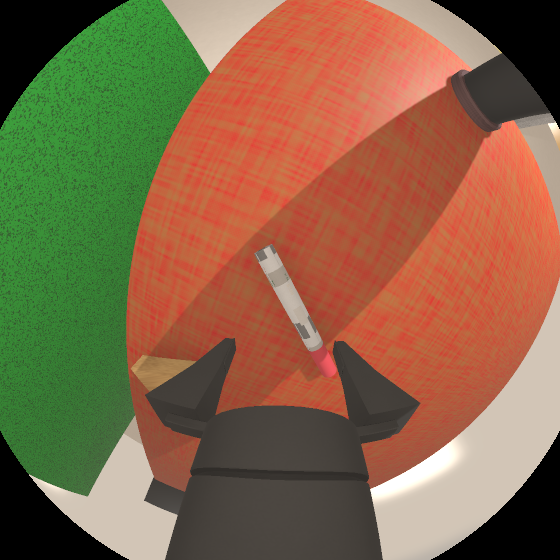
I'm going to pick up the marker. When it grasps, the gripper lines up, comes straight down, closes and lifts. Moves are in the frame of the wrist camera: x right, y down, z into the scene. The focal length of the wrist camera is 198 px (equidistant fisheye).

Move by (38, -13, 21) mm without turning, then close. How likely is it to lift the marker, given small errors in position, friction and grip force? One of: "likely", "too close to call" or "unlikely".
likely
